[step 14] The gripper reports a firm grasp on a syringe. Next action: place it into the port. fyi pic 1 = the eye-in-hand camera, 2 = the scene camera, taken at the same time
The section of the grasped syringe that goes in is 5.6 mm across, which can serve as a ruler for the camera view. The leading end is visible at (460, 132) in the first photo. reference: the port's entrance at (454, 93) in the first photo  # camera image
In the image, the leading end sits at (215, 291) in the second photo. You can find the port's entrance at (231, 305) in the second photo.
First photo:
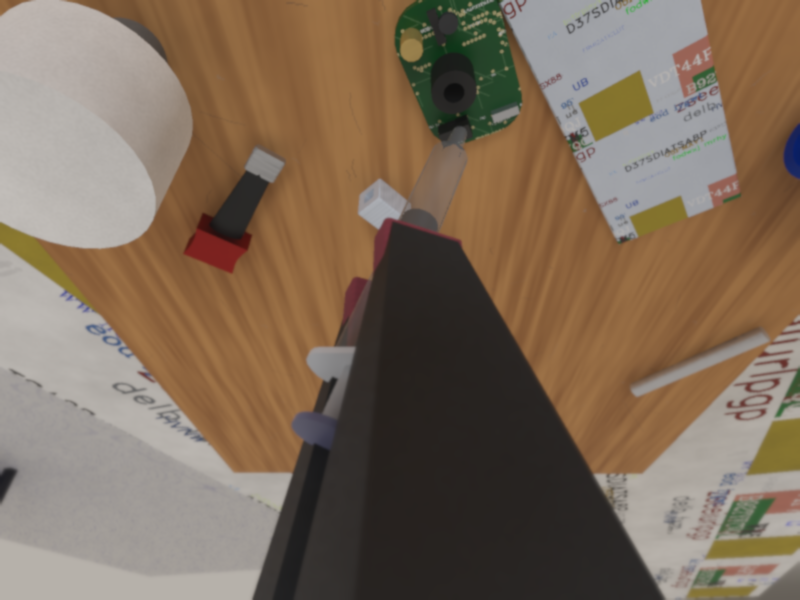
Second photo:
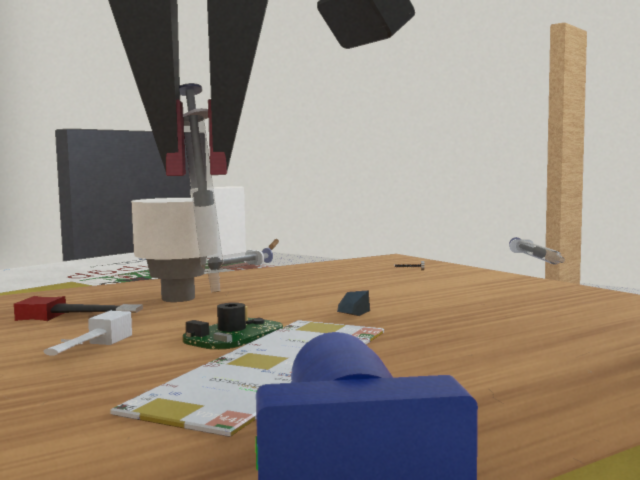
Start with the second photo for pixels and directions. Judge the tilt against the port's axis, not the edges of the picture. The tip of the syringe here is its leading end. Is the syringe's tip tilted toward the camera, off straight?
Yes.
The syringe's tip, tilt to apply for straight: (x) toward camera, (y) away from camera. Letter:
y
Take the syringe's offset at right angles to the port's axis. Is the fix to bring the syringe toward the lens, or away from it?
Away from the lens, 5.2 mm.
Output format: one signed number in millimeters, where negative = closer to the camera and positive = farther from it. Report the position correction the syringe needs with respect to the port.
5.2
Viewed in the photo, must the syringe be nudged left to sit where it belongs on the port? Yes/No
No
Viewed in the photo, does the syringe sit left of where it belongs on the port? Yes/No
Yes
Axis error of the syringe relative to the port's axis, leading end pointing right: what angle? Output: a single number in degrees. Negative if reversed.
6
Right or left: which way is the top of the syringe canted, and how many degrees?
Left, 6 degrees
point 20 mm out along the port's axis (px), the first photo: (457, 129)
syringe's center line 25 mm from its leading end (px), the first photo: (439, 179)
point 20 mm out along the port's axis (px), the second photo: (229, 265)
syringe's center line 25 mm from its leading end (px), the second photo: (209, 242)
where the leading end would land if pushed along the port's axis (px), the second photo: (216, 308)
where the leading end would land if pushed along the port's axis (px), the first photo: (458, 118)
